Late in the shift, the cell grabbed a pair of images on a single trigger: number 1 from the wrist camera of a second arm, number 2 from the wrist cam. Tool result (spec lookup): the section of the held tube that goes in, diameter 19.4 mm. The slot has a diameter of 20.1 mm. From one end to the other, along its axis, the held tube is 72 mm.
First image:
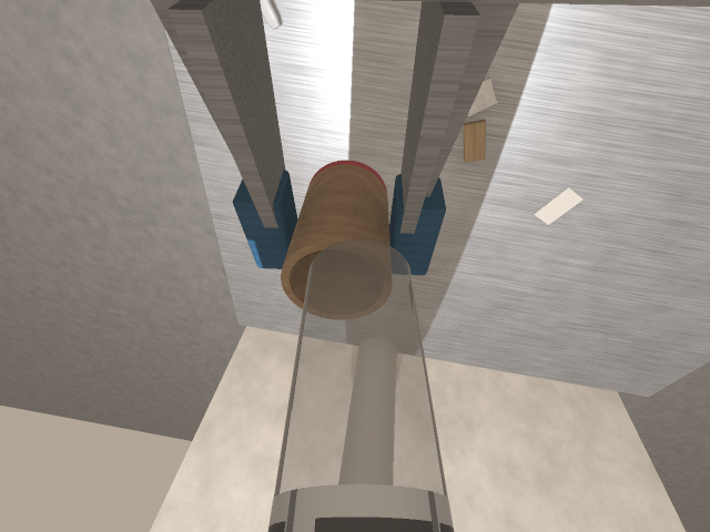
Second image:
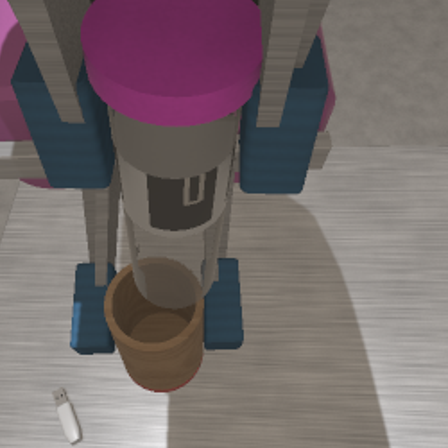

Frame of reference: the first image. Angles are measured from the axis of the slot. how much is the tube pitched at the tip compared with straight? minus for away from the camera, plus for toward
+2°

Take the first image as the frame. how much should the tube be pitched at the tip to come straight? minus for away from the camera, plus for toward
-2°

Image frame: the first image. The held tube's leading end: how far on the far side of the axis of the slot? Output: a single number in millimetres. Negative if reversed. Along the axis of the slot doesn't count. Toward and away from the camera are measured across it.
-6.6

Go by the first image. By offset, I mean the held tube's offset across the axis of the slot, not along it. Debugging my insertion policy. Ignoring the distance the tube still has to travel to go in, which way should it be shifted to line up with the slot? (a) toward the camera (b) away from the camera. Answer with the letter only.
b

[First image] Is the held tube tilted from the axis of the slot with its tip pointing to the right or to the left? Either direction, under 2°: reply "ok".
left

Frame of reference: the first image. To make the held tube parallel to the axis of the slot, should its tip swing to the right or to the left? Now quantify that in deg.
right, 3°

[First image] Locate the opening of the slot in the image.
(336, 285)

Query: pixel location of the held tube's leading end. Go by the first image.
(359, 274)

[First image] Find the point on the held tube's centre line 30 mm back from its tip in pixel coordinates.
(360, 448)

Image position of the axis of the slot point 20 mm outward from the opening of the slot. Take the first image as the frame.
(324, 372)

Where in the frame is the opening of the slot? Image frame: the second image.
(154, 301)

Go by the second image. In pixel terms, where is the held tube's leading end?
(174, 271)

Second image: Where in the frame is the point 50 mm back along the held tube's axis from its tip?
(174, 140)

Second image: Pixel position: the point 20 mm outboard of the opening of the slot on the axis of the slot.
(146, 262)

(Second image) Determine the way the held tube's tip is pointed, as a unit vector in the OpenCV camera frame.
[-0.04, 0.57, 0.82]

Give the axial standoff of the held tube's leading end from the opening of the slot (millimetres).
2.8 mm

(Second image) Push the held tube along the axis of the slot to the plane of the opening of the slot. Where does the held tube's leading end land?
(174, 276)

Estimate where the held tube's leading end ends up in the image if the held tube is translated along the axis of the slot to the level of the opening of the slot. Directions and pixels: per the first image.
(360, 264)
